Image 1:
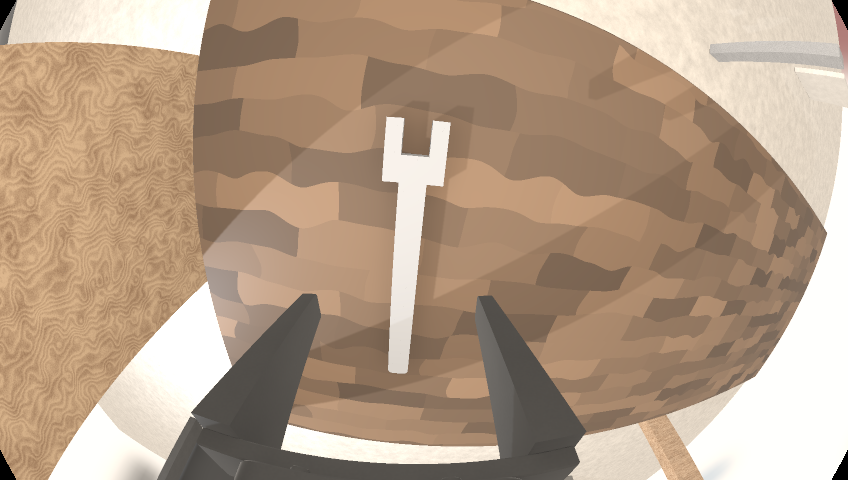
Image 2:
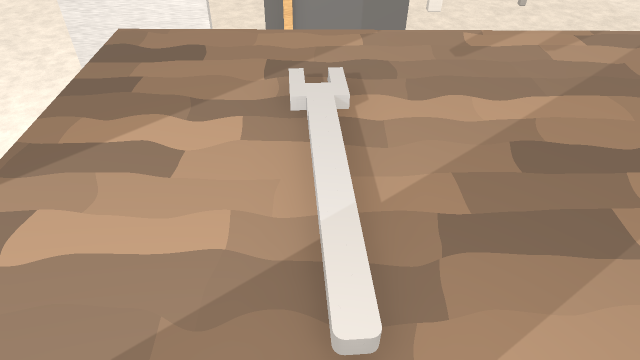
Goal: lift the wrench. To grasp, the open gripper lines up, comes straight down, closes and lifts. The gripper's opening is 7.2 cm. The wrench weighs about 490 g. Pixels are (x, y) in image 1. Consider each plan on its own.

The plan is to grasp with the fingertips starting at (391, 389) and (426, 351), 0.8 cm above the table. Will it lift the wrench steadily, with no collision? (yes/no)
no

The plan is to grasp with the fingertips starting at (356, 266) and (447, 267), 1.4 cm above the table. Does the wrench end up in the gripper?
No.

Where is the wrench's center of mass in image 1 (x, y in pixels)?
(406, 258)

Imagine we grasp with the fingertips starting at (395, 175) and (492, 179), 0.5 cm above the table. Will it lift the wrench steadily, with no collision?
No.

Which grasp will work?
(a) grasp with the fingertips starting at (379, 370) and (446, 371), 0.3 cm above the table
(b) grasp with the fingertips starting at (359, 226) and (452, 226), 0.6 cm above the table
(b)
